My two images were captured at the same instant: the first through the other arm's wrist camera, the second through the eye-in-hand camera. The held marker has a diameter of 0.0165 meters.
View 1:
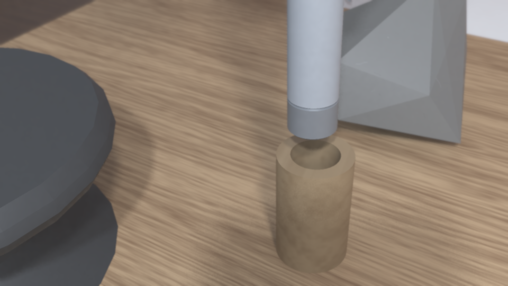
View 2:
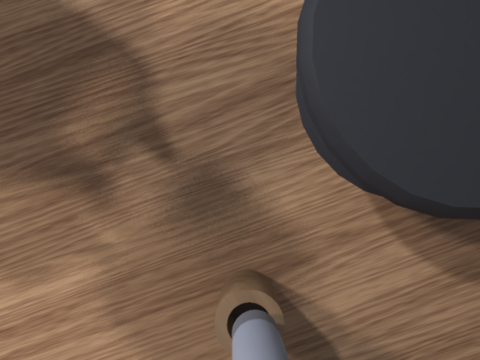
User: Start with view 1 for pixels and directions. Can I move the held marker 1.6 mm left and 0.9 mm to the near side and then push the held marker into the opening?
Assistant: Not yet. That move goes the wrong way. Shift the held marker 1.6 mm right and 0.9 mm to the near side. Then push it straight in.
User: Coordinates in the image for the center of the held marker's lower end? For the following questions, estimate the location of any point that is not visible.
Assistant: (312, 128)
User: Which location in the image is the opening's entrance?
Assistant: (315, 154)
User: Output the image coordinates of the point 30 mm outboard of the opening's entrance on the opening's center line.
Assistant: (319, 76)
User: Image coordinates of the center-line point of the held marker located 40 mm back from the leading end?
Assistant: (315, 13)
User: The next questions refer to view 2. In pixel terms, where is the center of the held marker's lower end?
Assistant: (254, 332)
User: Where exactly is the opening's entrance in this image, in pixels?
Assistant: (249, 325)
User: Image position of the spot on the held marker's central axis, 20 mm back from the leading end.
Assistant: (258, 353)
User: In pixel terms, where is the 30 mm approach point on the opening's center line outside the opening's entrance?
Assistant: (251, 354)
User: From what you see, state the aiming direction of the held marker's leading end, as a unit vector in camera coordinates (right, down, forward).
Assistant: [-0.03, 0.03, 1.00]
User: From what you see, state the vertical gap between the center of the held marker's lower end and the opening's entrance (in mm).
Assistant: 9.9 mm
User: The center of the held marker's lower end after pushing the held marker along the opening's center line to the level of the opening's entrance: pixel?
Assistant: (254, 323)
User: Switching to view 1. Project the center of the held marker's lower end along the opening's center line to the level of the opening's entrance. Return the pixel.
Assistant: (310, 152)
